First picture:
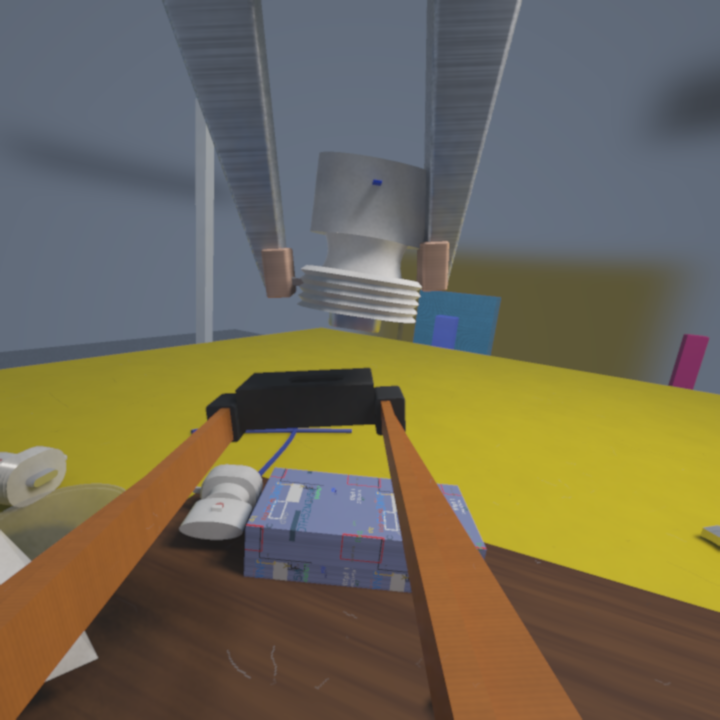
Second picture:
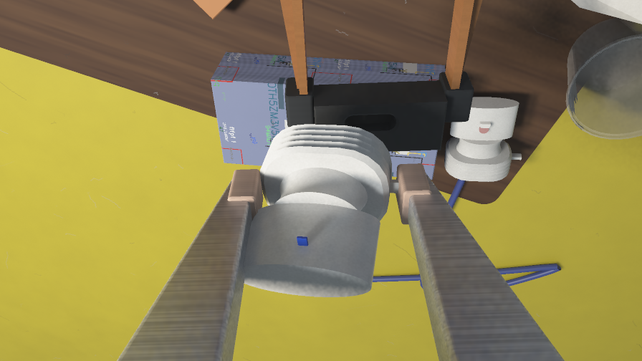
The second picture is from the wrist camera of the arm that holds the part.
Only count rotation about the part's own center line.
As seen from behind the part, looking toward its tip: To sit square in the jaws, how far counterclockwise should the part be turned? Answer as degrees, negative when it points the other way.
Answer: -2.9
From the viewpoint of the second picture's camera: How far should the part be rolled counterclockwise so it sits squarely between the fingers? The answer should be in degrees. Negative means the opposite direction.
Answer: -2.9
